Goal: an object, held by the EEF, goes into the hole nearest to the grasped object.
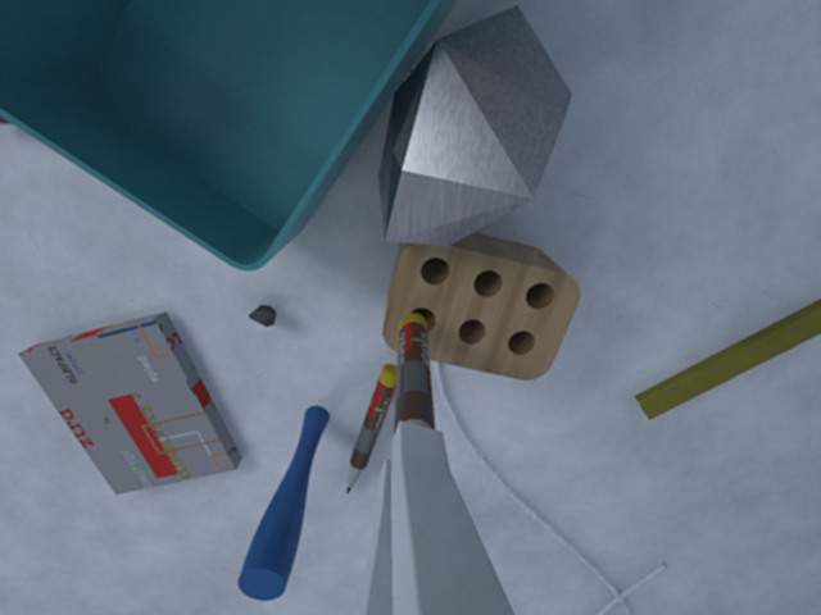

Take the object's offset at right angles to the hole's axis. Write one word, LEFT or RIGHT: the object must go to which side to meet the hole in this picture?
RIGHT
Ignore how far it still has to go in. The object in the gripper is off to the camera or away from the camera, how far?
To the camera, 1.4 mm.
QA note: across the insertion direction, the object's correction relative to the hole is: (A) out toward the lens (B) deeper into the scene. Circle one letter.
B
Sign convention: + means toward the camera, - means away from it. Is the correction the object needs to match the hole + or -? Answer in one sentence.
The correction is -.
